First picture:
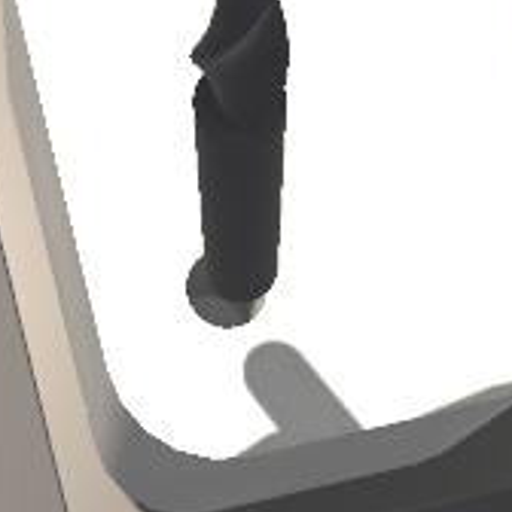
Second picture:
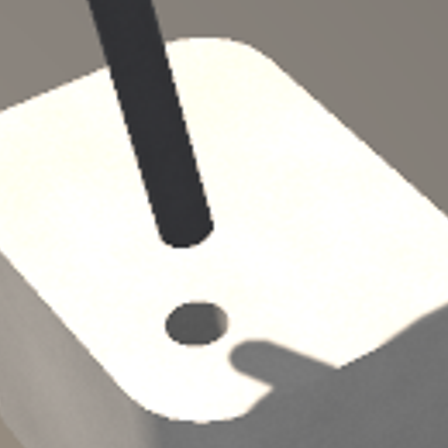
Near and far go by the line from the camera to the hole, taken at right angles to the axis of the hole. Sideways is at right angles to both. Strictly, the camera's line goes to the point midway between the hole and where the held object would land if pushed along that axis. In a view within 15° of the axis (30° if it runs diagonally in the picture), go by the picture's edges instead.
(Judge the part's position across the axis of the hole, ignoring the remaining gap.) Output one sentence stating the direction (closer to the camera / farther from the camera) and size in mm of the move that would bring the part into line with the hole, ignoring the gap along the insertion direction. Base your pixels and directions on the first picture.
Move it 3 mm farther from the camera.

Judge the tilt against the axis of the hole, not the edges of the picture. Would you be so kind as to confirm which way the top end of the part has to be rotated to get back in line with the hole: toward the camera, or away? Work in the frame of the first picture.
Toward

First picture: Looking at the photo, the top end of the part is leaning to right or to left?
left

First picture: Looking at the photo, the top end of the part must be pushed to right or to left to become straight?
right
